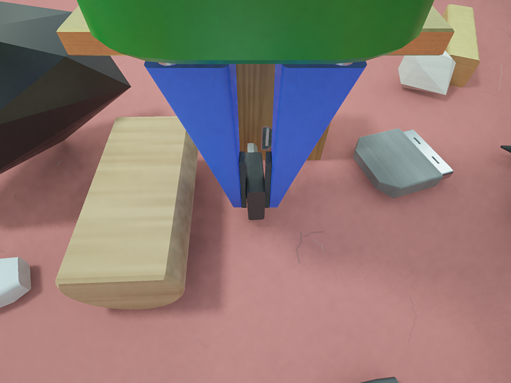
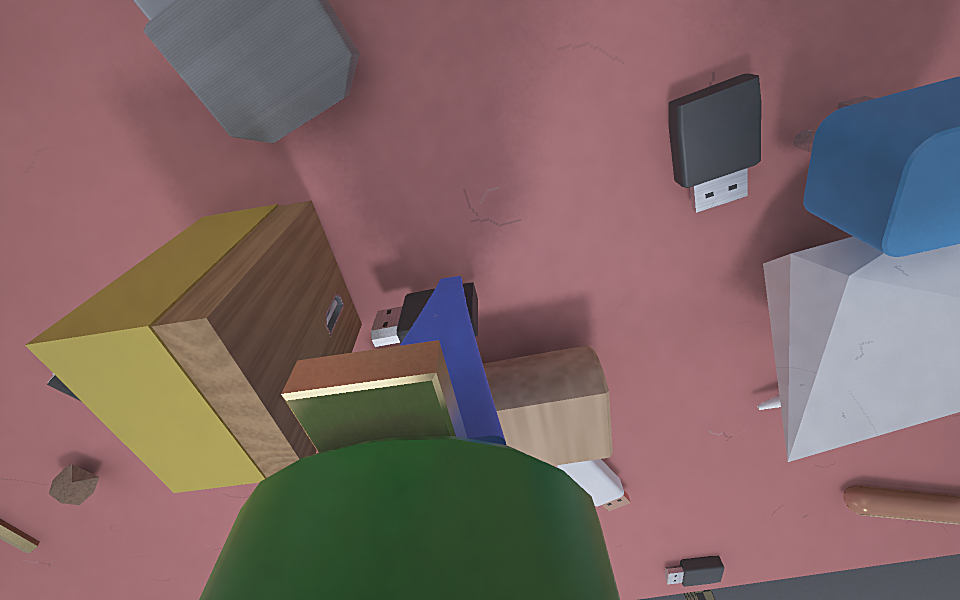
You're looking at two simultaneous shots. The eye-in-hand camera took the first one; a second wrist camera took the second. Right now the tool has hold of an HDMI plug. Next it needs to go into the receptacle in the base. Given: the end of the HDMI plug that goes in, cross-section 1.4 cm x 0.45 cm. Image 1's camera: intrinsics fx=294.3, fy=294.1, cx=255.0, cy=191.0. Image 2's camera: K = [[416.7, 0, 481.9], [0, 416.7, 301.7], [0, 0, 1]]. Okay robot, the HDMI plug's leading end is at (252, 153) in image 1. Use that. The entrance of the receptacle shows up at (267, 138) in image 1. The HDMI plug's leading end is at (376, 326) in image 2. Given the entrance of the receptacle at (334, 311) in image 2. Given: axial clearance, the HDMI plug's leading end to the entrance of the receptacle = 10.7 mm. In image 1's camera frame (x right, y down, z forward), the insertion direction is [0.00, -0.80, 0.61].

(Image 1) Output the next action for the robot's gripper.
Swing the HDMI plug's tail end 3 deg left, pivoting on its tip. Move the HDMI plug 7 mm right. Then guide it straight in.
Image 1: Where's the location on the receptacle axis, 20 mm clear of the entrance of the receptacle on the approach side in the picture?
(268, 168)
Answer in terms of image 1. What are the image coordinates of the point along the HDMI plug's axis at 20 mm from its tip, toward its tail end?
(254, 186)
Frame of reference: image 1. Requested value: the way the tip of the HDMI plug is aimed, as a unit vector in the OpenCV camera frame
[-0.06, -0.78, 0.62]
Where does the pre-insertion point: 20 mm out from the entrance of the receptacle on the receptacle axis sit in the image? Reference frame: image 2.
(399, 301)
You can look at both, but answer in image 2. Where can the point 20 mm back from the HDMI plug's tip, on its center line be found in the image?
(439, 314)
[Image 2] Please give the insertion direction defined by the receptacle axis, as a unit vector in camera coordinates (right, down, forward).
[-0.99, 0.15, 0.07]
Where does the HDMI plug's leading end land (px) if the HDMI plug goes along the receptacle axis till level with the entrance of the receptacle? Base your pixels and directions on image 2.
(342, 331)
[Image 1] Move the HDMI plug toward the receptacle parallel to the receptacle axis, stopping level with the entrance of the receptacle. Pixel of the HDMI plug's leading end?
(252, 138)
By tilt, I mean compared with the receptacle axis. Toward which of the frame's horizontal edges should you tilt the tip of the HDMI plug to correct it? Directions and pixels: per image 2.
Toward the top edge
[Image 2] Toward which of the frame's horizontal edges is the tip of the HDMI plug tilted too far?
Toward the bottom edge
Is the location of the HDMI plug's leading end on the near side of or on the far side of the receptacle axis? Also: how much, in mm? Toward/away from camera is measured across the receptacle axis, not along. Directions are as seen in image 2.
4 mm to the far side
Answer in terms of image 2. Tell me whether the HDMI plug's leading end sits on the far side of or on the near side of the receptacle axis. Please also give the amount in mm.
4 mm to the far side
